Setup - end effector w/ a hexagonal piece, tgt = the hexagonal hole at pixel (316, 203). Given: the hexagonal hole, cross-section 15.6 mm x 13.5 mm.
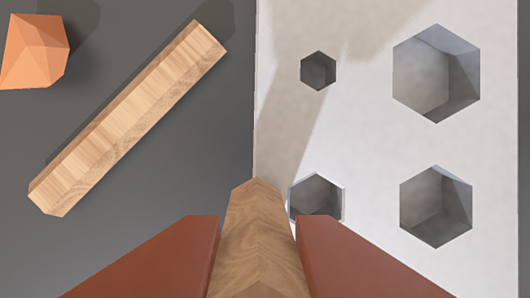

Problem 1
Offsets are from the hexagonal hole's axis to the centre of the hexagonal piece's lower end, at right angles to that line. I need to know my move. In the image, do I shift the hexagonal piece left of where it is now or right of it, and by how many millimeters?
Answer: Right of it, 15.6 mm
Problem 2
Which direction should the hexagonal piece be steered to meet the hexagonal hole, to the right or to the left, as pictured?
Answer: It should be steered to the right.
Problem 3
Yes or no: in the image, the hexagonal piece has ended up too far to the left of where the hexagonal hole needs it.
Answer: Yes
